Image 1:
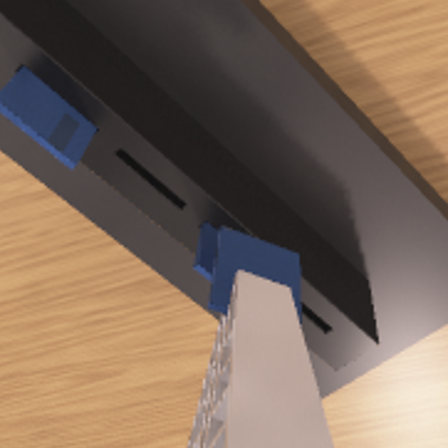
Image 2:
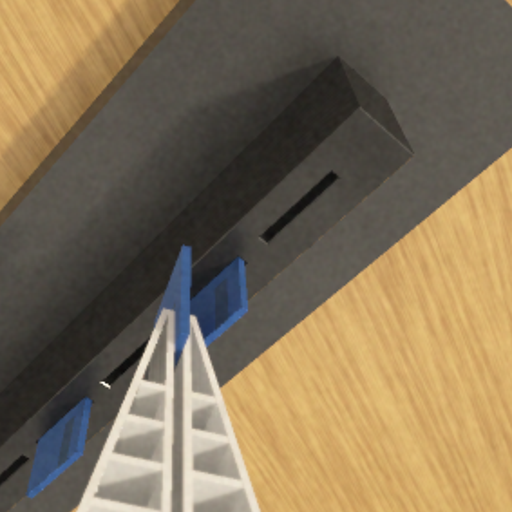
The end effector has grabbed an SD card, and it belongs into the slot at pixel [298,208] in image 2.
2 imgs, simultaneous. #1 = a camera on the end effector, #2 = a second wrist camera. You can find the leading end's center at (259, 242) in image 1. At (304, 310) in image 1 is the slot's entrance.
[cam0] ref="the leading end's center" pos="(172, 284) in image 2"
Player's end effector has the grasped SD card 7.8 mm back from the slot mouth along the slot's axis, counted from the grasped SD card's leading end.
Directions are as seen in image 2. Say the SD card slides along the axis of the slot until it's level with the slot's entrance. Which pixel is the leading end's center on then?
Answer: (173, 265)
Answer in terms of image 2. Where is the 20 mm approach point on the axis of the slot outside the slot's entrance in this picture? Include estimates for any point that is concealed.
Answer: (308, 256)
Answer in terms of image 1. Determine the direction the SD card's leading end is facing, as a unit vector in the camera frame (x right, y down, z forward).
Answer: [0.00, -0.53, 0.85]
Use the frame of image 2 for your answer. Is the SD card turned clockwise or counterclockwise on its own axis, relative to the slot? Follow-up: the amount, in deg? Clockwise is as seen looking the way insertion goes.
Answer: 23 deg counterclockwise
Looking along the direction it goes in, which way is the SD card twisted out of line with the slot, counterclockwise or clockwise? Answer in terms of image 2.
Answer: It's twisted 23° counterclockwise out of line.
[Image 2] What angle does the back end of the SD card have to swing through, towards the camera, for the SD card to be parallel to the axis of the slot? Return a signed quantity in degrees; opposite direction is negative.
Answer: 0
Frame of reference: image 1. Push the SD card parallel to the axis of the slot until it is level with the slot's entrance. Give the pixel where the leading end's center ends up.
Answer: (260, 226)
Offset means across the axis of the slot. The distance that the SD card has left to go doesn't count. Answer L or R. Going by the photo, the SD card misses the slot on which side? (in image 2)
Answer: L
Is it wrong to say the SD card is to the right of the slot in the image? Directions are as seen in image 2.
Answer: Yes
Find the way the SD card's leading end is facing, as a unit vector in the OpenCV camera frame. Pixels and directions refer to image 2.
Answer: [0.00, -0.53, 0.85]
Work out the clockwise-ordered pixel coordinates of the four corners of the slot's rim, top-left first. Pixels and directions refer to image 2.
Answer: (259, 237), (331, 172), (339, 178), (267, 243)
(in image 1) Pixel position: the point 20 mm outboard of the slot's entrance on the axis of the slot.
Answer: (305, 356)
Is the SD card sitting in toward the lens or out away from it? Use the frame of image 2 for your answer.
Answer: out
